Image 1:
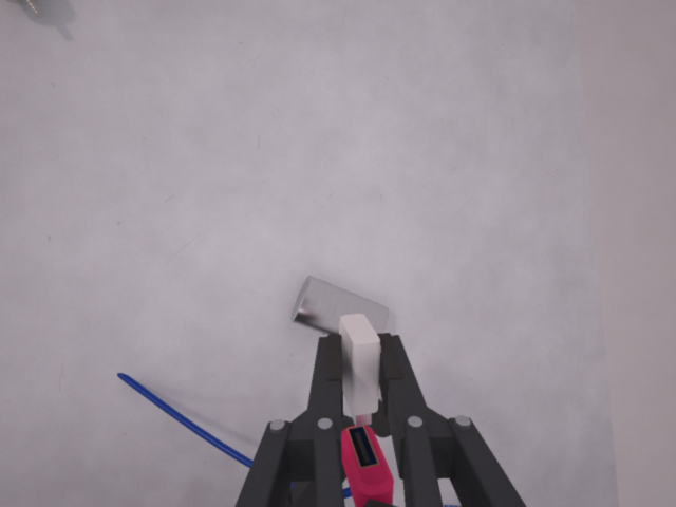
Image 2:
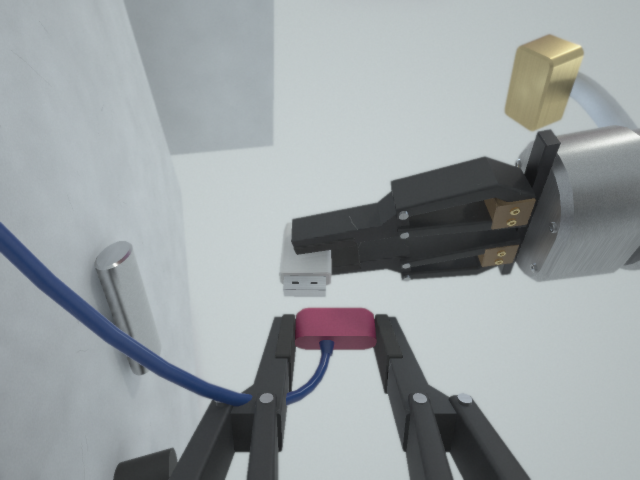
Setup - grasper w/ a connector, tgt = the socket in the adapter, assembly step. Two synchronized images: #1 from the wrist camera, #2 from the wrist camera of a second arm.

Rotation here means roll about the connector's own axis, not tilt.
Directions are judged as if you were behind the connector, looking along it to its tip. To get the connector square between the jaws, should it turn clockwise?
Yes
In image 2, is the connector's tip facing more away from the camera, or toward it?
Toward
